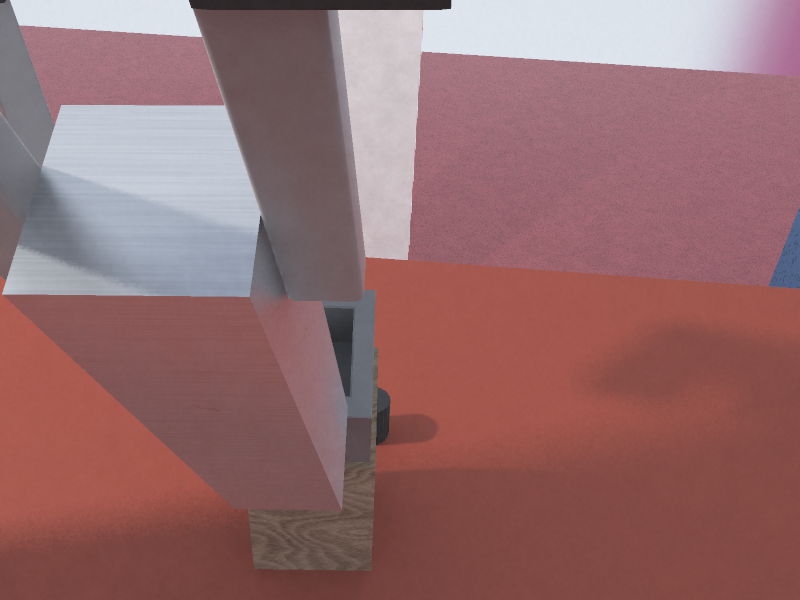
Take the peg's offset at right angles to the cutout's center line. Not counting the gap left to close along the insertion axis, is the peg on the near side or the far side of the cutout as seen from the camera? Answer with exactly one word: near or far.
near
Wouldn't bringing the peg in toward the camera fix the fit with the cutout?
No
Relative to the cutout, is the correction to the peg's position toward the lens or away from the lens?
Away from the lens
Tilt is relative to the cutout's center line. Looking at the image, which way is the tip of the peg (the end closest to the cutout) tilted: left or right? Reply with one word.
right
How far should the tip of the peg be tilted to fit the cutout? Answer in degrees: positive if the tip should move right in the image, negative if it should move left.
-3.4°
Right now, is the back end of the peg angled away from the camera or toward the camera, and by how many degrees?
Away from the camera, 1.5 degrees
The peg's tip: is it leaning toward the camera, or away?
toward
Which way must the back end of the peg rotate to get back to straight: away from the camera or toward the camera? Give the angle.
Toward the camera, 1.5°
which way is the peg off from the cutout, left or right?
left
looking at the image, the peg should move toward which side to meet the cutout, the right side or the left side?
the right side
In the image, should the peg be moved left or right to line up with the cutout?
Right
